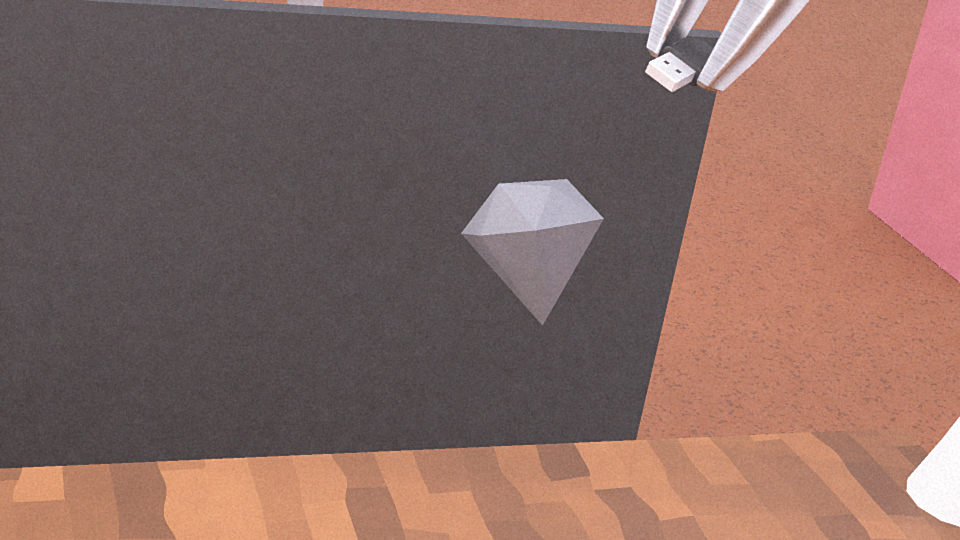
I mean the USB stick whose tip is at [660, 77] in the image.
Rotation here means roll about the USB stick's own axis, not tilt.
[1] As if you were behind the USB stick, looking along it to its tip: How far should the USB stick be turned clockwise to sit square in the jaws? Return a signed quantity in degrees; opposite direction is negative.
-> 8
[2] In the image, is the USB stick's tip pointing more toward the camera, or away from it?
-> toward
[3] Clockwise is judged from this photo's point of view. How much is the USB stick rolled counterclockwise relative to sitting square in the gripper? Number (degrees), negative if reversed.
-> -8
